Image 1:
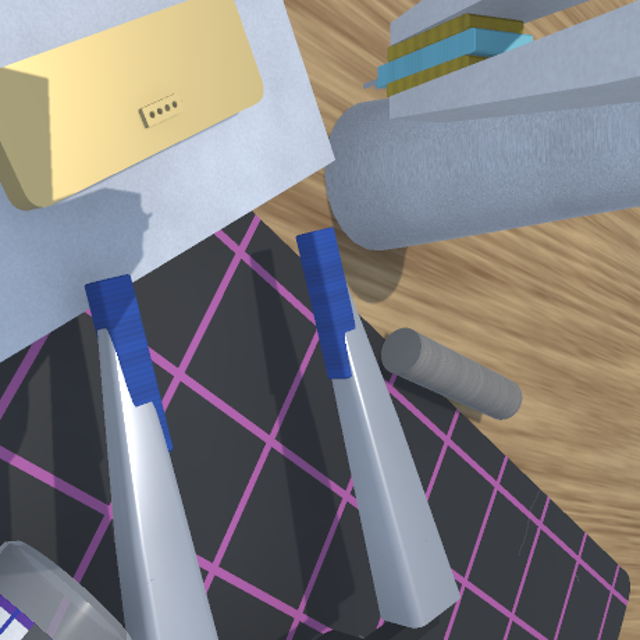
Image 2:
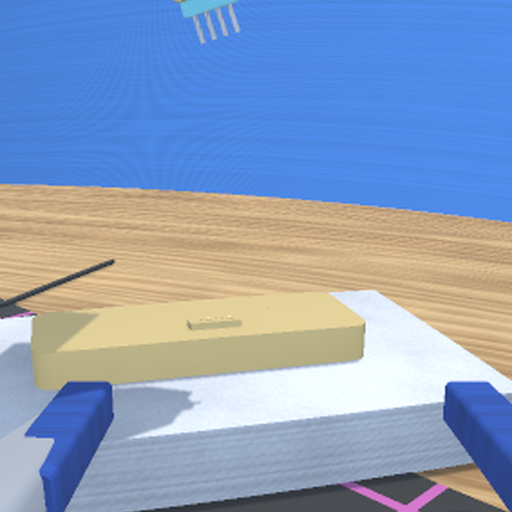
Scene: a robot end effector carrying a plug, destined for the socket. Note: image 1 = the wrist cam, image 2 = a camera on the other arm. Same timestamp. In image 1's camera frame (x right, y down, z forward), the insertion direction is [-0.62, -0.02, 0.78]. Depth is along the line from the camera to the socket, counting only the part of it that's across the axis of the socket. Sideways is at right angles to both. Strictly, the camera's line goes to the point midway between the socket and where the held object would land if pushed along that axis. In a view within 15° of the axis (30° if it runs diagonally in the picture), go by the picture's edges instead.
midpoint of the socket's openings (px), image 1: (163,109)
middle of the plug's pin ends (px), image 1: (382,87)
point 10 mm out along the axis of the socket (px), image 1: (188,101)
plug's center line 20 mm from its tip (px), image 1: (454,61)
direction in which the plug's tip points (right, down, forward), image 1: [-0.37, -0.07, 0.93]
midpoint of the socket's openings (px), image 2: (214,318)
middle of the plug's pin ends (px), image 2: (220,37)
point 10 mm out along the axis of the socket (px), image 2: (213,277)
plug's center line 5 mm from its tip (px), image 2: (213,15)
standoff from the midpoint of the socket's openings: 64.4 mm
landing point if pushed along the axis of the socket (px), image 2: (221,330)
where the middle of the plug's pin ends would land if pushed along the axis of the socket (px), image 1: (176,142)
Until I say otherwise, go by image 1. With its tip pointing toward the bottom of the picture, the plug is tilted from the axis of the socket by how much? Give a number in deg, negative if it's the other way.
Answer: 4
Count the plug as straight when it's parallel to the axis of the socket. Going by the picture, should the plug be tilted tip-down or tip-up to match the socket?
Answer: tip-up
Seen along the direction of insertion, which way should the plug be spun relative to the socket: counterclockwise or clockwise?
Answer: It should be spun counterclockwise.
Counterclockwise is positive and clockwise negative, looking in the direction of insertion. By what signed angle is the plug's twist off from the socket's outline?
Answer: -26°
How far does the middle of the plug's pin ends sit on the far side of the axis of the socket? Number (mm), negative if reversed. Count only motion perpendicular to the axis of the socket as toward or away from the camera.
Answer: 0.9
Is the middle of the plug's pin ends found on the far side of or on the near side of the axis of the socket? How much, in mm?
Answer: 0.9 mm to the far side
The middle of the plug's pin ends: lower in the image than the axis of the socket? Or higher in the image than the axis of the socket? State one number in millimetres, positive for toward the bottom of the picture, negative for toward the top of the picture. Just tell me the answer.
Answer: 8.5
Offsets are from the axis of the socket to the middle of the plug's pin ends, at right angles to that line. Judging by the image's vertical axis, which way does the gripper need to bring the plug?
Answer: Up
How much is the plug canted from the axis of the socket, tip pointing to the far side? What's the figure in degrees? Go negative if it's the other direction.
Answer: 17
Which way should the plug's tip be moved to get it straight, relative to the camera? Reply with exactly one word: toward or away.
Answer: toward
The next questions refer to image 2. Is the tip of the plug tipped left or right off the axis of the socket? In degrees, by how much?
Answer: 17° right
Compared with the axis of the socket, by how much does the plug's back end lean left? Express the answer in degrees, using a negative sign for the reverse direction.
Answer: 17
